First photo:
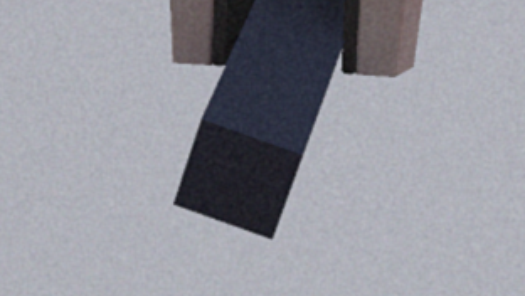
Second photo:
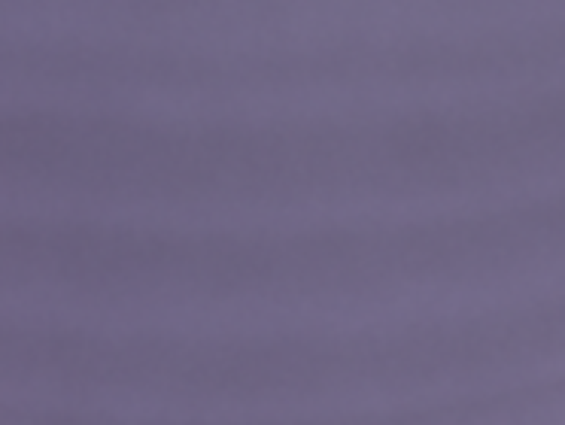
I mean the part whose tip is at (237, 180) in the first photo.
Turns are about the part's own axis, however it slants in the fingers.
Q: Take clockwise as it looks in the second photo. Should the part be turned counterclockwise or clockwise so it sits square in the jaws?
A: Clockwise
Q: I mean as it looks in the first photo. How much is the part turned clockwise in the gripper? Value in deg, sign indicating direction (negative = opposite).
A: 18.4
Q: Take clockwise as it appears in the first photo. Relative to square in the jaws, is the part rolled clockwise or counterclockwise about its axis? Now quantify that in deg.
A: 18.4° clockwise
